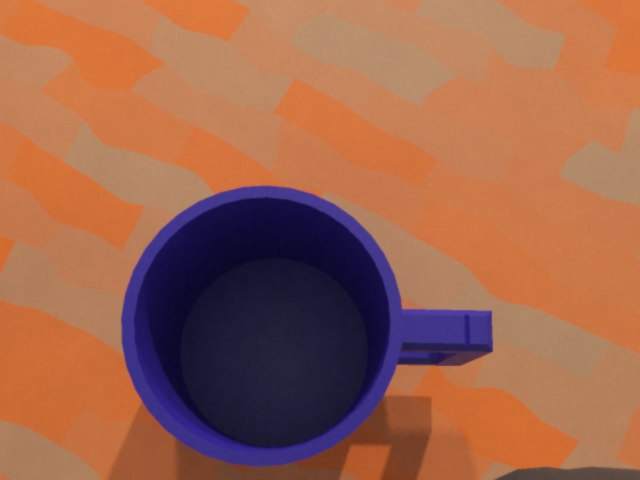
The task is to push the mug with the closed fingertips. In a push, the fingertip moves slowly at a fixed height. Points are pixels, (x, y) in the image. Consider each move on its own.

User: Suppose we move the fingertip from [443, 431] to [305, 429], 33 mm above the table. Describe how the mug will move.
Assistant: It slides, and turns clockwise by about 25° (seen from above).

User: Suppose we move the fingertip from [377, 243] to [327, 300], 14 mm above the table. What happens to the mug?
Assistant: It slides along with almost no turn.

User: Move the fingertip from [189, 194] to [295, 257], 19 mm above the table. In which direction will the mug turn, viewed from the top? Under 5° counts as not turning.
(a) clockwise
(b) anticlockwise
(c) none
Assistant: a

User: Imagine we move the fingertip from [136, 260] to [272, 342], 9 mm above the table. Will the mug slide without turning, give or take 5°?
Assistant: Yes.

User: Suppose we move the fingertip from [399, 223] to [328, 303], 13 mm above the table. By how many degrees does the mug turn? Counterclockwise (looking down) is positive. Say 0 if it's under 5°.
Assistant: 0

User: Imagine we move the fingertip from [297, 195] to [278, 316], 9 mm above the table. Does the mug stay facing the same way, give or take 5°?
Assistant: No.
